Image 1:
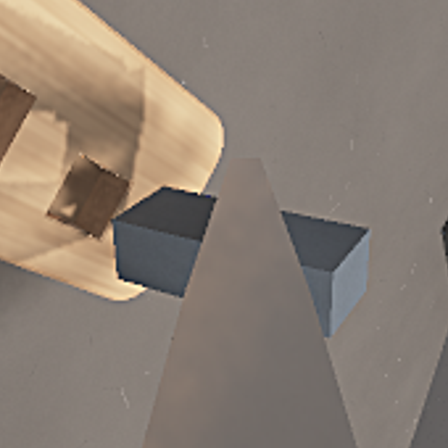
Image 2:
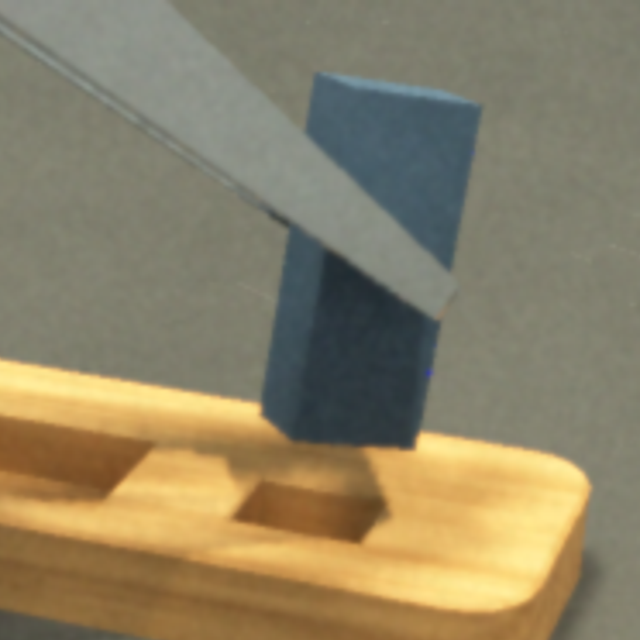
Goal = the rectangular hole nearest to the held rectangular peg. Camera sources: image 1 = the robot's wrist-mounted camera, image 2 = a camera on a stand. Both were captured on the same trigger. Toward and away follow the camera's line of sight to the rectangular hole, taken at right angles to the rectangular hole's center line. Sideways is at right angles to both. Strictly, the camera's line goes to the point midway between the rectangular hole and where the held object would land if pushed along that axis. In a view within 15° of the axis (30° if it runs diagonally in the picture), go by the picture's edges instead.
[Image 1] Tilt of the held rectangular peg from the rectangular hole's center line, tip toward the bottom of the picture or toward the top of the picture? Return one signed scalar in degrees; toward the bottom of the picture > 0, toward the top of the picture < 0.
13
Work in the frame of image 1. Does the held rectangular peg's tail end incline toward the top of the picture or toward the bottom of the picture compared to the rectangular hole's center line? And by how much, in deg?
Up, 13°
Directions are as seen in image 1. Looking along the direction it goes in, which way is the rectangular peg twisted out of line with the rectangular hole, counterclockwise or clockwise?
It's twisted 39° counterclockwise out of line.
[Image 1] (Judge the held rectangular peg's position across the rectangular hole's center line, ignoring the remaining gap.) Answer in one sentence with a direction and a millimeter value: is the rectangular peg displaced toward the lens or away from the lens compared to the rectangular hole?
It is displaced 3 mm away from the lens.
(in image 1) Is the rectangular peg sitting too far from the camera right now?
Yes
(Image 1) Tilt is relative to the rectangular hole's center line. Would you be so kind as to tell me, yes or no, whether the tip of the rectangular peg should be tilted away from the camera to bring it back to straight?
Yes
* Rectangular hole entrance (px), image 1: (91,199)
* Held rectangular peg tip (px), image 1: (140,231)
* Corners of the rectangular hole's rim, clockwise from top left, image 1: (80,153), (132,184), (101,240), (46,215)
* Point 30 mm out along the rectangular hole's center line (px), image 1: (218,271)
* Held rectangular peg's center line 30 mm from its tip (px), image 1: (299,270)
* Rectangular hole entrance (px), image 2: (309,508)
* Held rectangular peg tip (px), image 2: (336,432)
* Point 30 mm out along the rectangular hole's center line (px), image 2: (318,265)
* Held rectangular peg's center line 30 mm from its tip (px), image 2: (384,168)
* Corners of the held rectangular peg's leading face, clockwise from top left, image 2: (258,414), (378,424), (416,451), (292,441)
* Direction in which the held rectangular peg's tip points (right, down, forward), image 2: [-0.17, 0.91, 0.39]
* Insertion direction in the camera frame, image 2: [-0.04, 0.82, 0.57]
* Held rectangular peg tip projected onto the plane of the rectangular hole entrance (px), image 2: (333,515)
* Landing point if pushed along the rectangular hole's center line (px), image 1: (99,207)
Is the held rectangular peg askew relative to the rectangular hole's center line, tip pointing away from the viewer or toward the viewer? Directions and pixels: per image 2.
Toward
